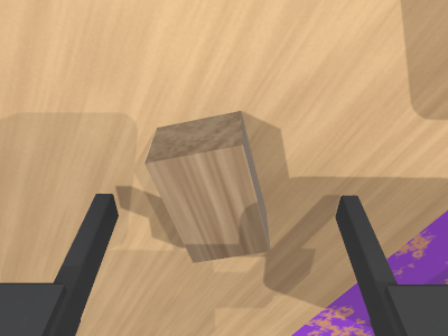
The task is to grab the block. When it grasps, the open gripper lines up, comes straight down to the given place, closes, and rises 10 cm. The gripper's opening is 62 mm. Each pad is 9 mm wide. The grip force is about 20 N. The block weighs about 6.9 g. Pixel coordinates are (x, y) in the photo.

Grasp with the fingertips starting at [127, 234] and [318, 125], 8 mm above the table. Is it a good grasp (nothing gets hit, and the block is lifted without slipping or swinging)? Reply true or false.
true
